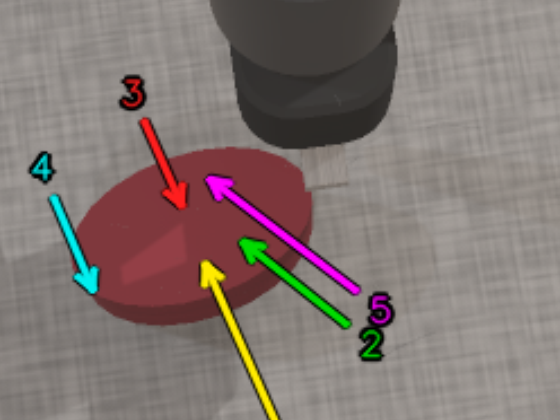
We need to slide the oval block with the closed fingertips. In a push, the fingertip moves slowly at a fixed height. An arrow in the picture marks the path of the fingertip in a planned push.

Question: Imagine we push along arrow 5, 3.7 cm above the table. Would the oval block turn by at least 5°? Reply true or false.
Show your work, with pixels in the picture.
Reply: The push goes from (356, 290) to (210, 179).
In the picture, it goes mostly left.
The center of mass is at (195, 238). Projected to the push's height, it's at (192, 229).
The push's line passes above the center of mass.
Pushing left, above the center of mass, turns it counterclockwise.
Answer: true
